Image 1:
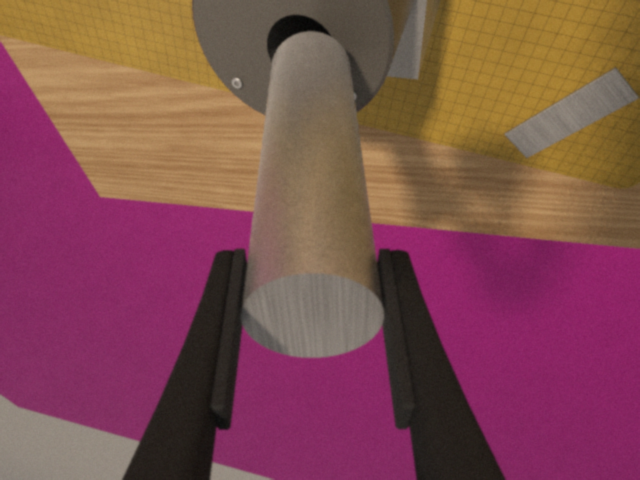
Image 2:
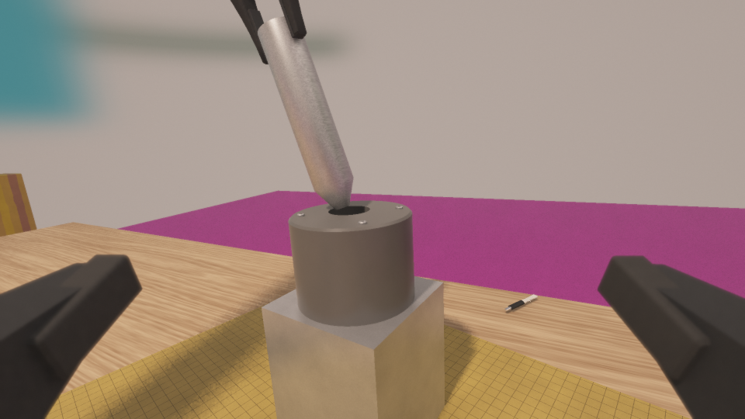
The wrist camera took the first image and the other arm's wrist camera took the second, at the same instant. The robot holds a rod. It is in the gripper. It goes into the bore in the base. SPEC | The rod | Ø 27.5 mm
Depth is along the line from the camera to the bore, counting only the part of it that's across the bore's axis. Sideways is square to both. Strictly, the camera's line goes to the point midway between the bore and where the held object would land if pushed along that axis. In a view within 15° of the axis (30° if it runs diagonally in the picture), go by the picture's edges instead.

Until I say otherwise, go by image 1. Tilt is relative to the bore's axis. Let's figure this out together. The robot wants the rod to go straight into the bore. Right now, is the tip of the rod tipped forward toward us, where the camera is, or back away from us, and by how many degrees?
Back away from us, 12 degrees.

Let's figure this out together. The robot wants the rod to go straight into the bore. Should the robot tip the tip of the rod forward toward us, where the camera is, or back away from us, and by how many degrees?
Forward toward us, 12 degrees.

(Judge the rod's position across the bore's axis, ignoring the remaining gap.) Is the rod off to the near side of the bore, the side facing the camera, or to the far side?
near

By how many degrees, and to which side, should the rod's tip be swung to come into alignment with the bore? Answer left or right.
13 degrees, right

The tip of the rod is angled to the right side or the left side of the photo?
It is angled to the left side.

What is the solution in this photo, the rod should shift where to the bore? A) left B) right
A

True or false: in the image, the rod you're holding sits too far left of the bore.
False

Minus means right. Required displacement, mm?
2.8 mm
